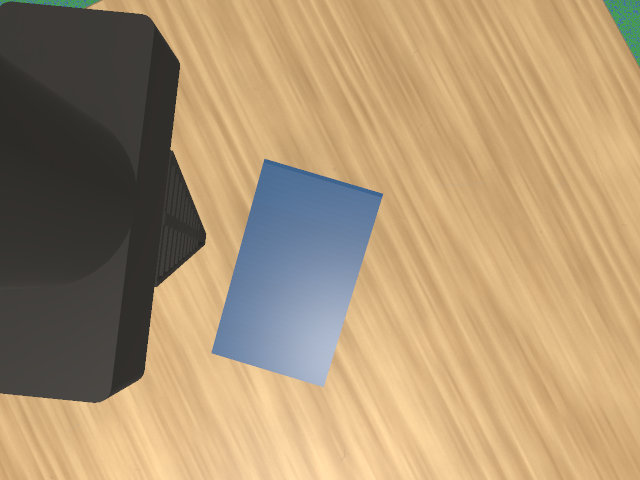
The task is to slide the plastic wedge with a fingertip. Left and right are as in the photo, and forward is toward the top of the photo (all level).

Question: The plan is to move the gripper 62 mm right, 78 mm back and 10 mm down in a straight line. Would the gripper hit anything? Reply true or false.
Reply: true
